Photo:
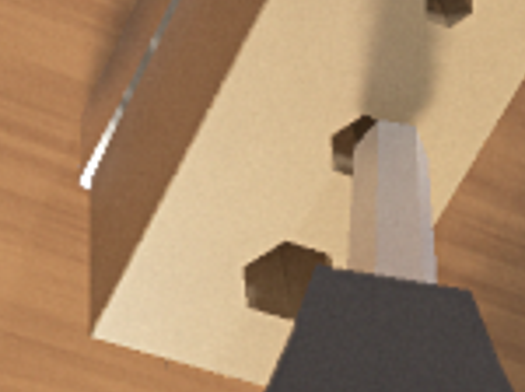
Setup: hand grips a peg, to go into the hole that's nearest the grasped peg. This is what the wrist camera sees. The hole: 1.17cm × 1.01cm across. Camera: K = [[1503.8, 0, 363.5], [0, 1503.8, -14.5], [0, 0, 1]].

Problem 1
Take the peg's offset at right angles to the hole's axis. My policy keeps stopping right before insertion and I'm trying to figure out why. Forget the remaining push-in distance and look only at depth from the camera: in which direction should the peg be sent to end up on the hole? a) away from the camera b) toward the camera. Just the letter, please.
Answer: a
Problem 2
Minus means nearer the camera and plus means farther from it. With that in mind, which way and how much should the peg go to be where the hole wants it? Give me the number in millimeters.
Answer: +1.3 mm
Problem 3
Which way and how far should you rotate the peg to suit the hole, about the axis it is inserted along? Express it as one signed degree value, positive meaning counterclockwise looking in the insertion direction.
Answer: -17°
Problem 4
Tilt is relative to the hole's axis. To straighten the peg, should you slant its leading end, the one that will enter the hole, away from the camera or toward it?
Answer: toward
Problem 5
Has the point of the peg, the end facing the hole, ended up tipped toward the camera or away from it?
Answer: Away from it
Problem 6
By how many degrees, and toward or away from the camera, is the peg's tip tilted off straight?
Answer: 15 degrees, away from the camera.
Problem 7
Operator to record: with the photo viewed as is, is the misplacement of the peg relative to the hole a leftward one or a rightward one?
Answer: Rightward
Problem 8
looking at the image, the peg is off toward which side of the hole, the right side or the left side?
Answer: the right side
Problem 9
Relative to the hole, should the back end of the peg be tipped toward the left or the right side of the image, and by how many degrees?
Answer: Toward the right side, 6 degrees
